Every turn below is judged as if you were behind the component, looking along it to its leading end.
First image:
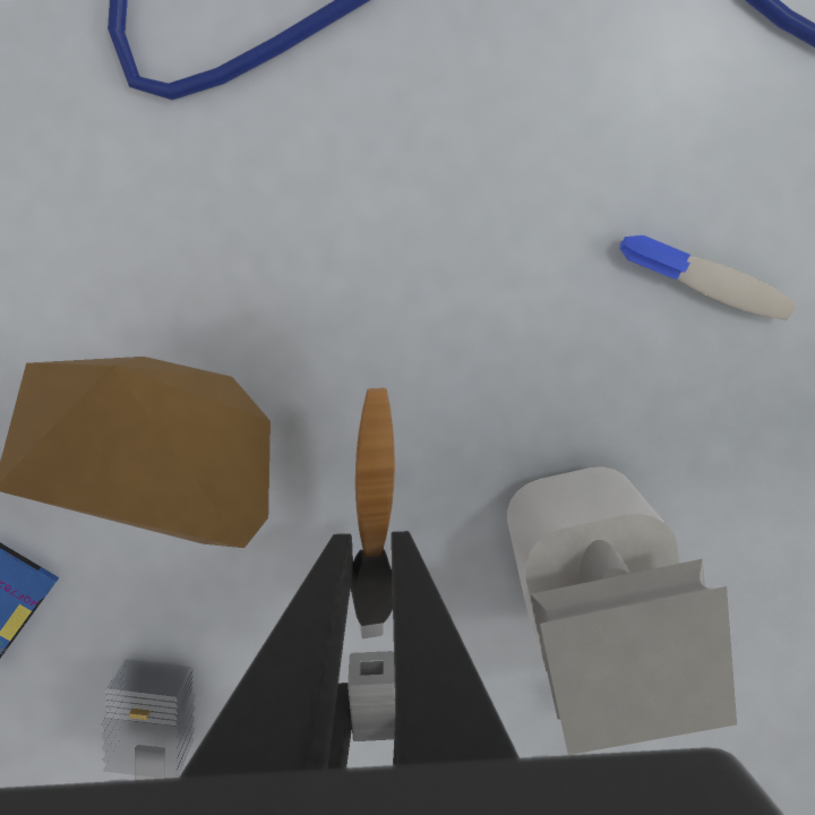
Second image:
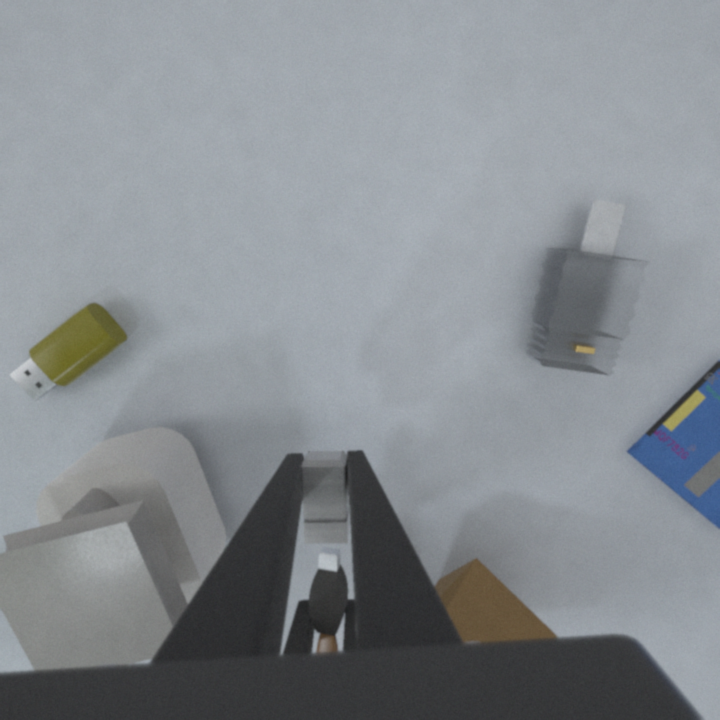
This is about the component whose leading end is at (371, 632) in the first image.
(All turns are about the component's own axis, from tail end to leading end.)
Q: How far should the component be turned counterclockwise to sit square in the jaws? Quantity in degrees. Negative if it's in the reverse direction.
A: -11

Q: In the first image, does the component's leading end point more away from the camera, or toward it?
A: Away
